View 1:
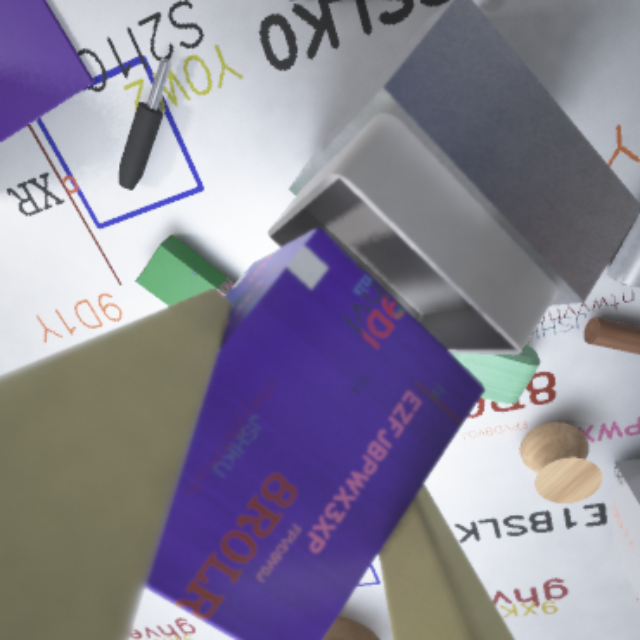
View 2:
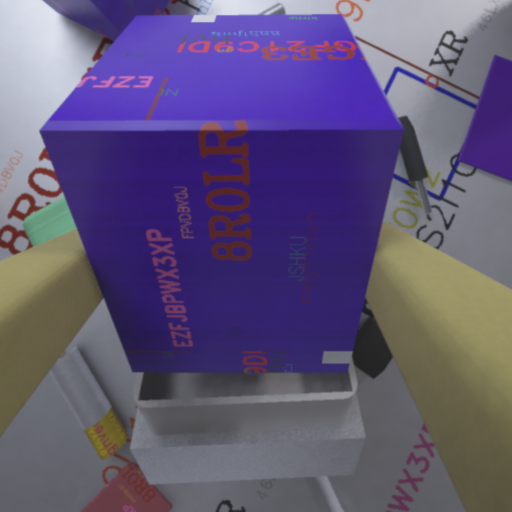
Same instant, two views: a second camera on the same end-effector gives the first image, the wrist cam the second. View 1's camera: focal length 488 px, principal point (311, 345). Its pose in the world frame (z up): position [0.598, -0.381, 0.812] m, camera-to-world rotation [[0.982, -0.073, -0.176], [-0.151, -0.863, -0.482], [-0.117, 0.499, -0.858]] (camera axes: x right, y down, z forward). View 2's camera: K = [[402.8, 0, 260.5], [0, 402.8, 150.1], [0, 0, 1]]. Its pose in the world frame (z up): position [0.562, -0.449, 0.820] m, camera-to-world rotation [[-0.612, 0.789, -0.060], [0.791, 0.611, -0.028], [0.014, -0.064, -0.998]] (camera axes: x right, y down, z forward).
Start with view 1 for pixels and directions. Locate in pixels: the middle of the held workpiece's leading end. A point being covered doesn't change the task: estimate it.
(355, 314)
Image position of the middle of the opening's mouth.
(375, 285)
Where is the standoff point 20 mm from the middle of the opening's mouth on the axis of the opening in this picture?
(329, 347)
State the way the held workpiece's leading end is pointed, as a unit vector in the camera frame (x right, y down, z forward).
[0.59, -0.78, 0.20]
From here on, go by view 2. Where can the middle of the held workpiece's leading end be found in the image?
(244, 284)
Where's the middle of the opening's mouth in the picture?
(245, 300)
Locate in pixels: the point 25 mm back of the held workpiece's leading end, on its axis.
(240, 220)
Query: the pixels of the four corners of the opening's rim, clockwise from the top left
(170, 237), (320, 231), (352, 391), (137, 400)
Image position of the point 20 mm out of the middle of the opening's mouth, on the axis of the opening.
(242, 256)
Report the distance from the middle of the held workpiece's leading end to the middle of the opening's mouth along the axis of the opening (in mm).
9.7
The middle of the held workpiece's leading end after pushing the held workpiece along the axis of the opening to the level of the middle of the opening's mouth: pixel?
(245, 304)
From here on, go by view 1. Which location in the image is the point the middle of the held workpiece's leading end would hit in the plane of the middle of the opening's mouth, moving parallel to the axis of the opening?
(377, 284)
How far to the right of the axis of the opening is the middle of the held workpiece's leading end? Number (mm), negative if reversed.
0.4
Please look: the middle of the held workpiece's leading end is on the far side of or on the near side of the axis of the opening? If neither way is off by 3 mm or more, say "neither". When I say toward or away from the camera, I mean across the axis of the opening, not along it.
neither
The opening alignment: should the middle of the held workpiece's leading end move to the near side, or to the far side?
Far side
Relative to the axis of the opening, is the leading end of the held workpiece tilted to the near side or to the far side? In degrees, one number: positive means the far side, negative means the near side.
0
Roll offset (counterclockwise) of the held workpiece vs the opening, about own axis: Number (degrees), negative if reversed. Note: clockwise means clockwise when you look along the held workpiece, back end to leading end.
-2
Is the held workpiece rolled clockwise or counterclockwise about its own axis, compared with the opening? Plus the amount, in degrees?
2 degrees clockwise
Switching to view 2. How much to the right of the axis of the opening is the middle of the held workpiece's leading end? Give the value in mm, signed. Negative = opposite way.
-0.1
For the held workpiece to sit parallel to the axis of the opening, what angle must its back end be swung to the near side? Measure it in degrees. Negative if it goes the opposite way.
0
